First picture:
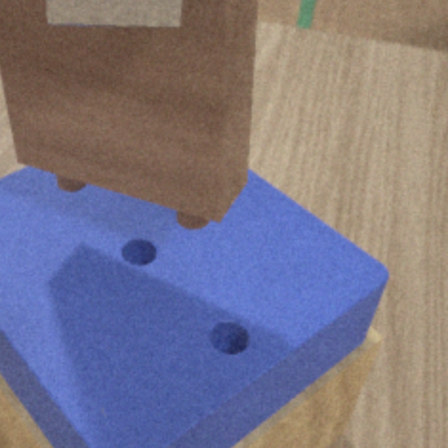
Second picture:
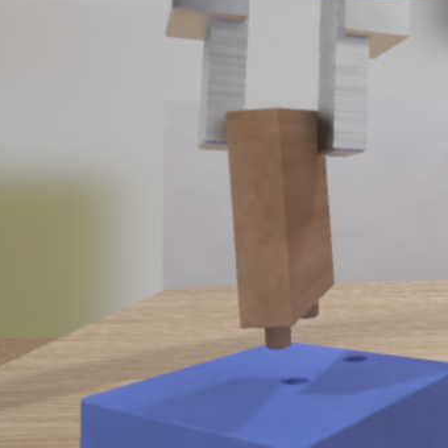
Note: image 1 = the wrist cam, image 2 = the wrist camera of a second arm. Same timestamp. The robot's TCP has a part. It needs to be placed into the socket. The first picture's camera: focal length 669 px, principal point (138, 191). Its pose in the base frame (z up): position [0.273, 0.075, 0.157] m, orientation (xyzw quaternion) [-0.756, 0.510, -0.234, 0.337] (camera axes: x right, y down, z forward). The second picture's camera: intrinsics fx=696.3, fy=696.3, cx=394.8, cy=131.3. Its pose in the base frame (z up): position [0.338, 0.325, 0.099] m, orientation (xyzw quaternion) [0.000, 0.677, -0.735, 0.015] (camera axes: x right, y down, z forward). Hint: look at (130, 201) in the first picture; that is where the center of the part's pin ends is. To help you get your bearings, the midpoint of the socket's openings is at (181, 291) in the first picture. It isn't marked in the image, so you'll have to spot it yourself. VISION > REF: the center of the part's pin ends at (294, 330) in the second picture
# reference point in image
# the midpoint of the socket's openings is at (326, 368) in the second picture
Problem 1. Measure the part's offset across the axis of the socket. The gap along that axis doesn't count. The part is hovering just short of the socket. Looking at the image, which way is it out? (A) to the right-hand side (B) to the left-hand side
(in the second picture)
B

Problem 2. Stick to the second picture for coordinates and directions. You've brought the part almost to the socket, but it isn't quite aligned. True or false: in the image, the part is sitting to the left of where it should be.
True

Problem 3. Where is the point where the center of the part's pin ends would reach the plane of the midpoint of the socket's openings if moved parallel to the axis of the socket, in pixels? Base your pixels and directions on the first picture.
(130, 249)

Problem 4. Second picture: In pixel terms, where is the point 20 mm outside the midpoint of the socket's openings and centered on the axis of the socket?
(326, 304)

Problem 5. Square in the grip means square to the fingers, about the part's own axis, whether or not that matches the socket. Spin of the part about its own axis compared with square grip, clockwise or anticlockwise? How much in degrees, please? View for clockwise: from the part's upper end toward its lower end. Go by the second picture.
29° clockwise

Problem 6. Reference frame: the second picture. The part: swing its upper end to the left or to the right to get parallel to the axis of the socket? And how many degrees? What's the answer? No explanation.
3° right

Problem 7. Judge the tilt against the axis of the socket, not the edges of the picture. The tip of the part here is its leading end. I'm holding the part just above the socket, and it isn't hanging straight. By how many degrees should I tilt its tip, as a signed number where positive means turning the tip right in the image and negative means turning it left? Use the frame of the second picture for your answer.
-3°

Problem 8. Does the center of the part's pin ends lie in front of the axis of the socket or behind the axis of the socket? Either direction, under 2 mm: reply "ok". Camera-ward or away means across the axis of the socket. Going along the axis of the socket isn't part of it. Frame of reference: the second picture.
in front

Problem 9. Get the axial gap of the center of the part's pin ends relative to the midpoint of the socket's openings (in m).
0.0151

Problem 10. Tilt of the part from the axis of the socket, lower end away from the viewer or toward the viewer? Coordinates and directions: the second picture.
away

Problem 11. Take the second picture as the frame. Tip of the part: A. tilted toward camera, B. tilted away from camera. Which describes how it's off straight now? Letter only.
B

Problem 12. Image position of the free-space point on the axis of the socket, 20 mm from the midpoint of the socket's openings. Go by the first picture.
(186, 227)

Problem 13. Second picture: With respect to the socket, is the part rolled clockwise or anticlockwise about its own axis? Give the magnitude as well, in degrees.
23° anticlockwise

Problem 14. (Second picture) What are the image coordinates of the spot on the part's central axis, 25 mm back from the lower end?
(288, 245)

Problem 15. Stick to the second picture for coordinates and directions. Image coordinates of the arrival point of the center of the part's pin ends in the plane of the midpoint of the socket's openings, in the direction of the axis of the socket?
(294, 382)

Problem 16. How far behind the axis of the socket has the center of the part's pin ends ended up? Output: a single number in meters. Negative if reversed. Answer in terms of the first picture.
0.0121

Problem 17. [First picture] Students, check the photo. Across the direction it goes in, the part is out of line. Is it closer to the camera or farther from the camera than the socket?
Farther
